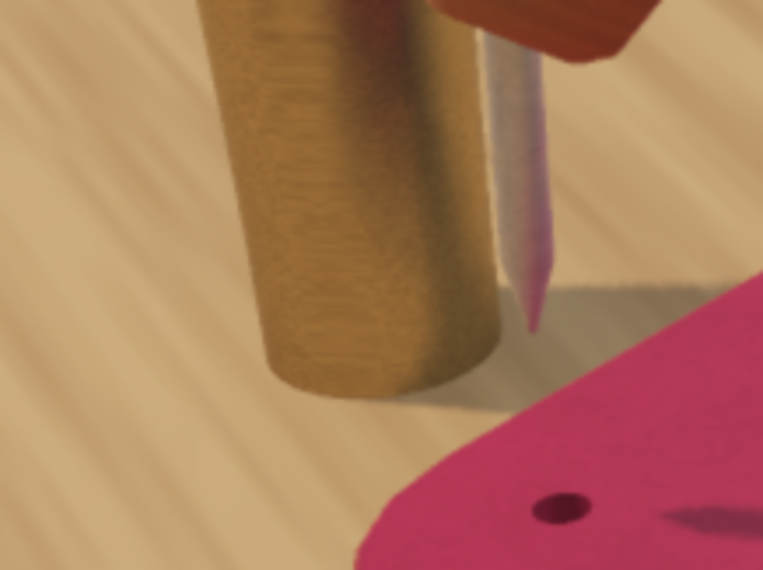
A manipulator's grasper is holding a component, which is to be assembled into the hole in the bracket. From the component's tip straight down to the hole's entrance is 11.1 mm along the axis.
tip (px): (532, 331)
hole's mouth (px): (561, 508)
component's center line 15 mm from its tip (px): (515, 89)
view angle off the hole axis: 59.3°
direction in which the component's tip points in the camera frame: [0.03, 0.85, 0.52]
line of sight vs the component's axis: 61.5°
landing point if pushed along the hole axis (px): (552, 500)
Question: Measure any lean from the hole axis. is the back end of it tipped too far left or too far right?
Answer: right
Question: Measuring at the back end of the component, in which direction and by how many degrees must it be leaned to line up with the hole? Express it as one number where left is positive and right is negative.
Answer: +2.3°
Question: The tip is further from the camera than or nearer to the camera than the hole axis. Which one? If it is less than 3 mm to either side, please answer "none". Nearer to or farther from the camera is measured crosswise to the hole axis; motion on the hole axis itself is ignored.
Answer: none
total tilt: 2.4°
